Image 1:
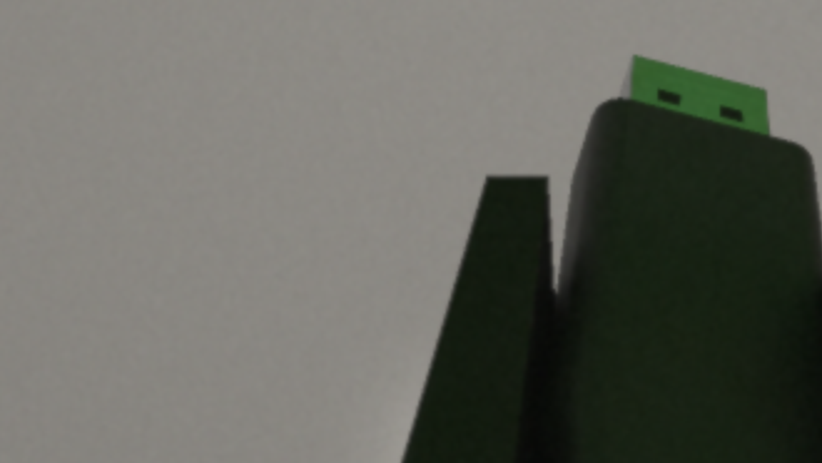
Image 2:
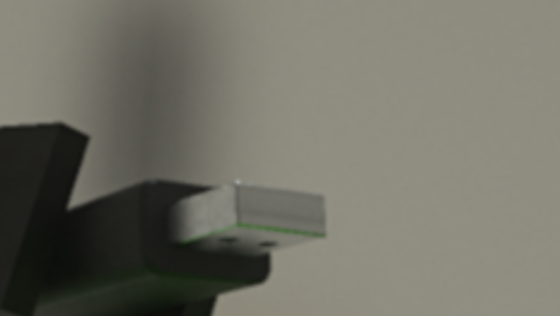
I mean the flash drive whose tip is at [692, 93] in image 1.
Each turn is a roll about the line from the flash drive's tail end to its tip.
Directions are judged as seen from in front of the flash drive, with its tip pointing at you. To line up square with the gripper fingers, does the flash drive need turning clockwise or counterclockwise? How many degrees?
Clockwise, 16 deg
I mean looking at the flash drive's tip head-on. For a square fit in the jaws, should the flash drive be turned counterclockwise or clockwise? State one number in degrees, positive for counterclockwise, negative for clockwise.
-16
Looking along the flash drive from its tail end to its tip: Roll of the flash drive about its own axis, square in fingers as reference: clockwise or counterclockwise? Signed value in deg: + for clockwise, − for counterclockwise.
16
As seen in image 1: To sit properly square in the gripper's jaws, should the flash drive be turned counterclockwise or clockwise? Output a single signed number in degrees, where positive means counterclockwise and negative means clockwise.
16
